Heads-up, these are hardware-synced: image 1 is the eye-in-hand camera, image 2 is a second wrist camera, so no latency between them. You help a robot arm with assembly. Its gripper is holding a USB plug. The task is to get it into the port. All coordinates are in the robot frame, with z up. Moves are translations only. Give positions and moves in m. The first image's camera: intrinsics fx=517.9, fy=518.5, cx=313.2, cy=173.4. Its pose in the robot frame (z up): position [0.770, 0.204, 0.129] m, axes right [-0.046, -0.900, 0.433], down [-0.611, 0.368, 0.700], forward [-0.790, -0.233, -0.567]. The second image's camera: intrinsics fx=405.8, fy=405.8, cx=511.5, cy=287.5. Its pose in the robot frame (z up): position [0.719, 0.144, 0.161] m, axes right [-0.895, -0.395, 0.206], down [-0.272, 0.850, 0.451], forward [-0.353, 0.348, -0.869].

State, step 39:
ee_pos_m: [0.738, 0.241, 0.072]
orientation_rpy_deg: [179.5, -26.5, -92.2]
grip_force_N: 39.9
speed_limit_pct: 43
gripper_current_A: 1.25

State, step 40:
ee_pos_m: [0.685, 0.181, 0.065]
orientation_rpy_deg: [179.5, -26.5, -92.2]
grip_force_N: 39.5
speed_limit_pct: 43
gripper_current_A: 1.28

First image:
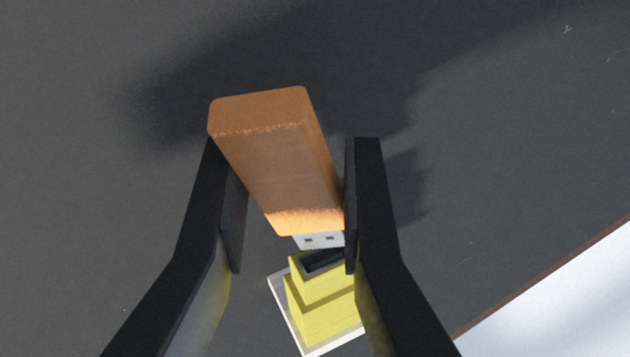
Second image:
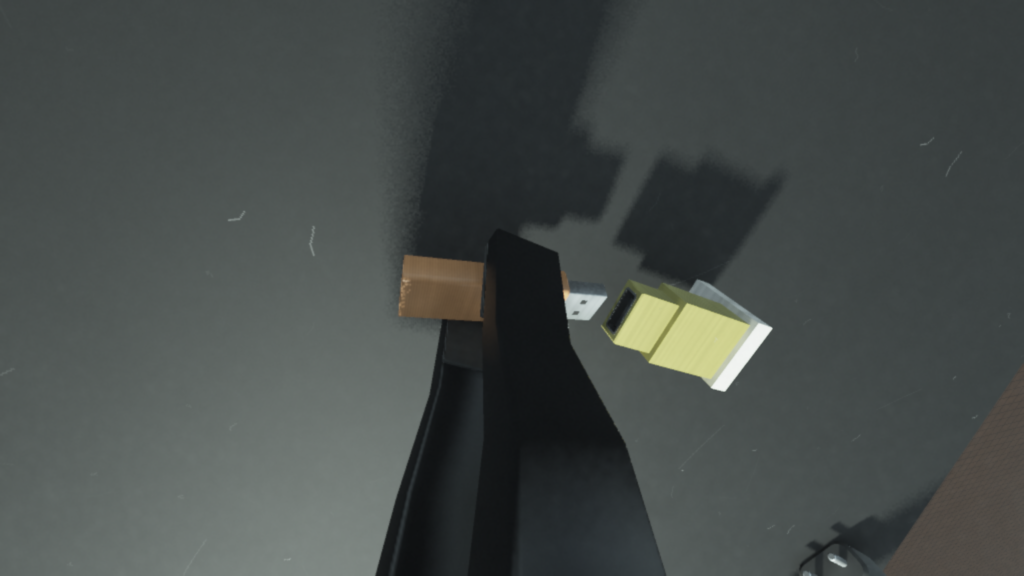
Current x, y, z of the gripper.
[0.685, 0.181, 0.065]
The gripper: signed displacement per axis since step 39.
[-0.053, -0.060, -0.007]
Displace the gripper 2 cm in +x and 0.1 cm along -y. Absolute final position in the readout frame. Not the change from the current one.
[0.705, 0.180, 0.065]
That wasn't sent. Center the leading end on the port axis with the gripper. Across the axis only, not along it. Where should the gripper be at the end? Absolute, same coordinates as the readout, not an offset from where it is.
[0.685, 0.181, 0.065]
